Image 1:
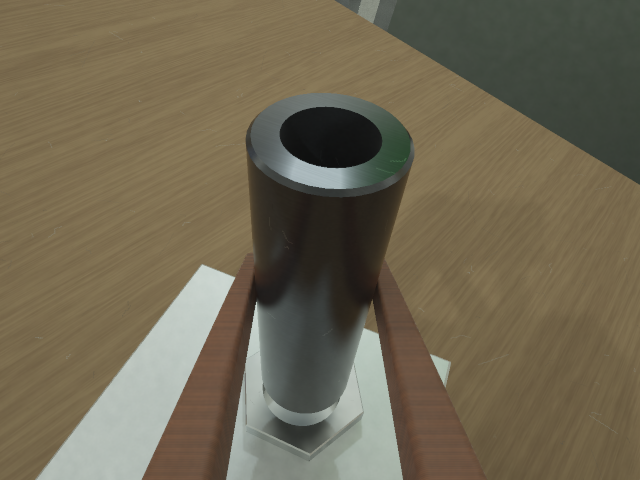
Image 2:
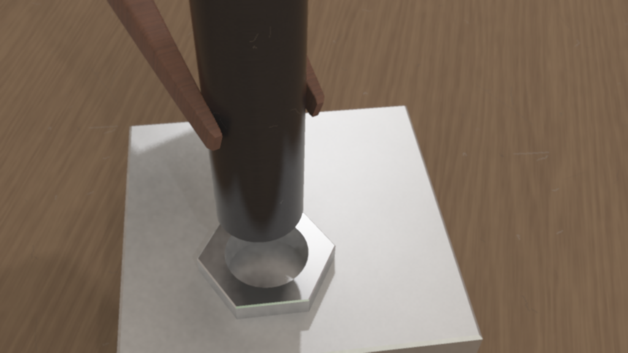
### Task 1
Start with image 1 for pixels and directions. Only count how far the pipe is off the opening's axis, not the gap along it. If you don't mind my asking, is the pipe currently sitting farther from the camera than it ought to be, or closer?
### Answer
closer
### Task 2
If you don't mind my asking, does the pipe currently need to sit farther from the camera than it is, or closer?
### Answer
farther
